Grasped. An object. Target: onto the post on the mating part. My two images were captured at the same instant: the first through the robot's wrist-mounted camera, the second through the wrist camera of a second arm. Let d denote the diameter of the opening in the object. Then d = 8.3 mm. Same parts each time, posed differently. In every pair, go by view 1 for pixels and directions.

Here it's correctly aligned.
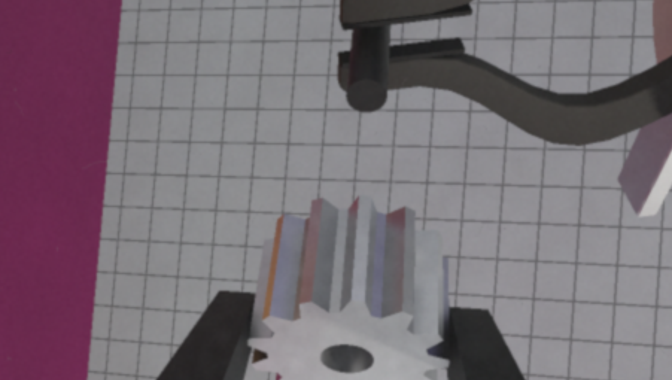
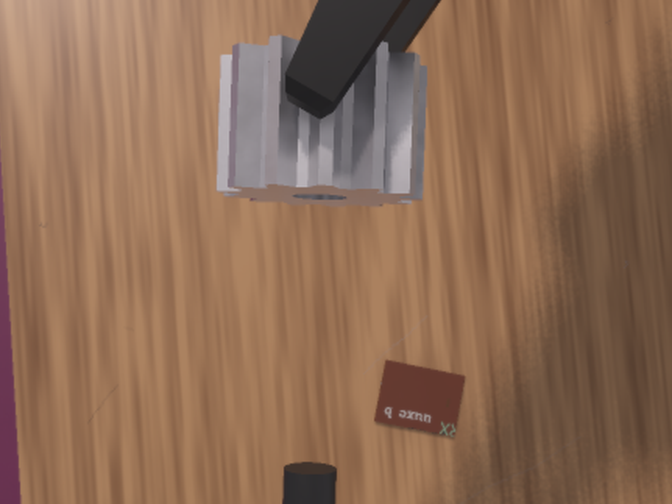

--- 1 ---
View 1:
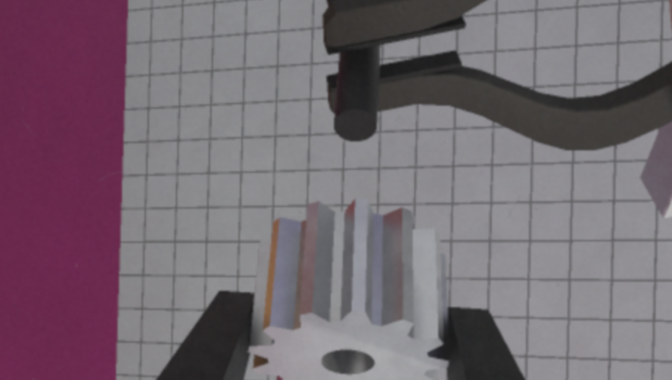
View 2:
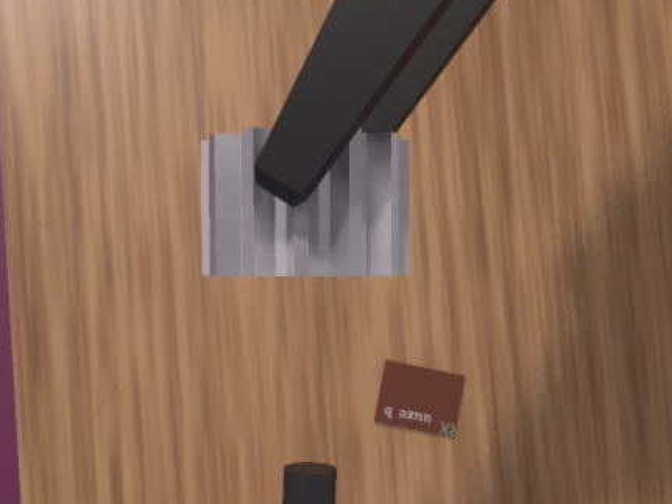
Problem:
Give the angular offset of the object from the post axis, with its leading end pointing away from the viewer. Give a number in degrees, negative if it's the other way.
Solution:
-2

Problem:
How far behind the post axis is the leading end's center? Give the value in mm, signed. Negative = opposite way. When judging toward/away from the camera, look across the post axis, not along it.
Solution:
1.5

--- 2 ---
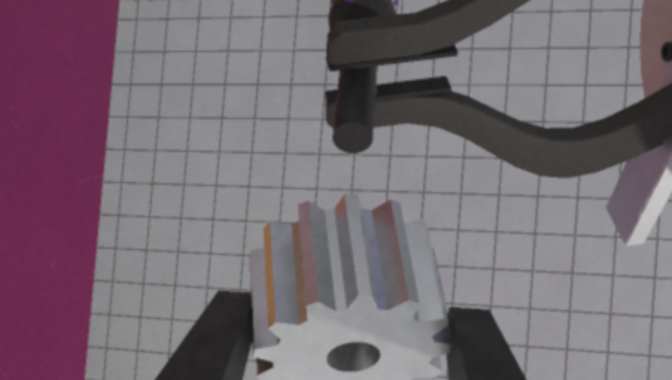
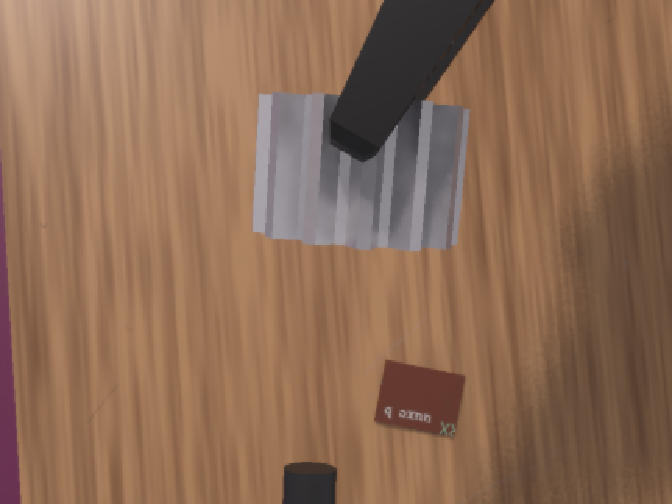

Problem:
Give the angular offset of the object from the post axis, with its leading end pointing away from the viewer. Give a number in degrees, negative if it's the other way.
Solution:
2

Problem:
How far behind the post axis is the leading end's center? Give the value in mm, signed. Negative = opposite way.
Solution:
-5.4

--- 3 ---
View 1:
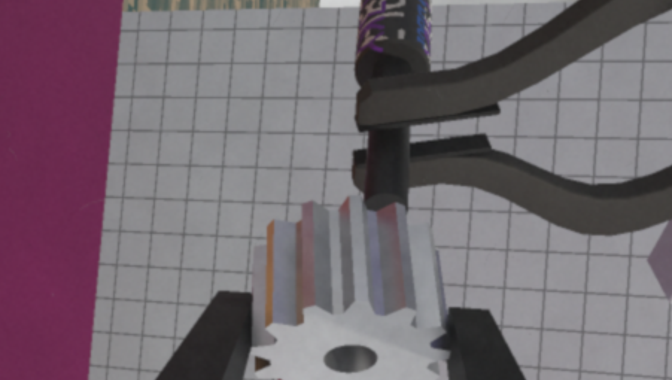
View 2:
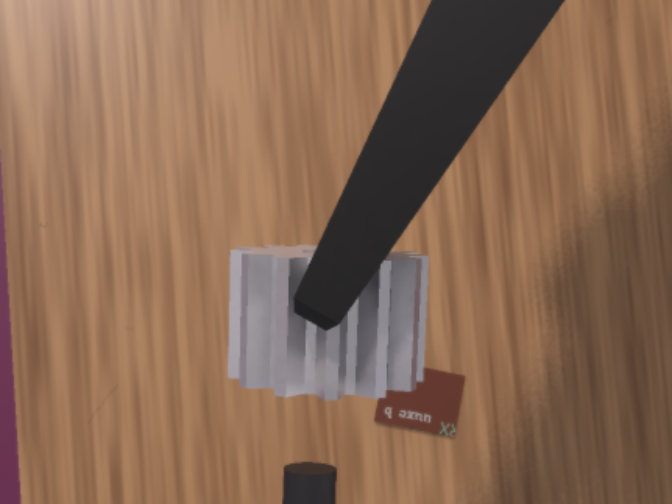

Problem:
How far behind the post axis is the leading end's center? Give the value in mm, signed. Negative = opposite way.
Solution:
-1.9

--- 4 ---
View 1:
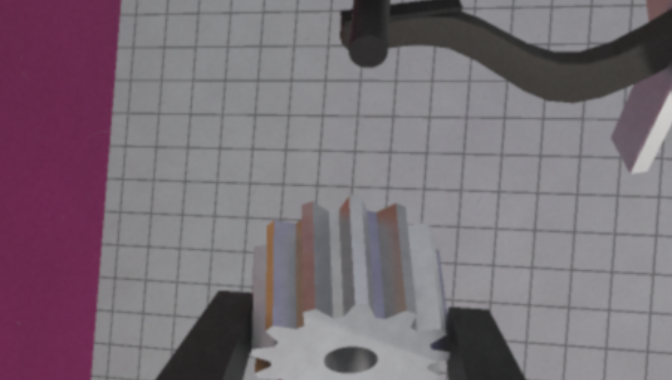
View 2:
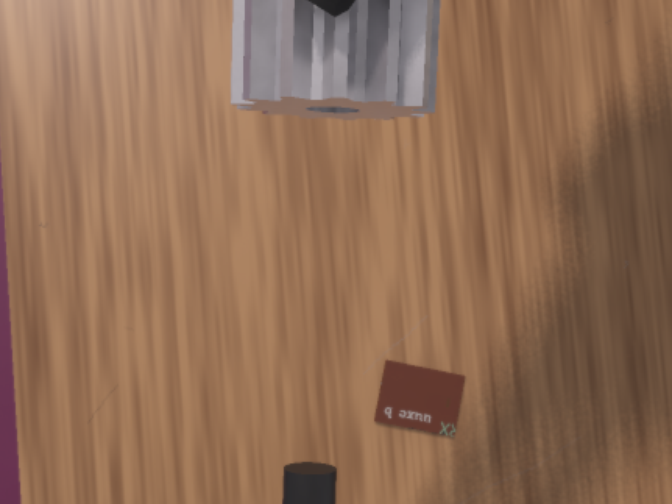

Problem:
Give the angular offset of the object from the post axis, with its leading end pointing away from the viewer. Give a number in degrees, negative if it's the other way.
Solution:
0

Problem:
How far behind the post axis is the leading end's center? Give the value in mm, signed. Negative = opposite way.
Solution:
-1.5
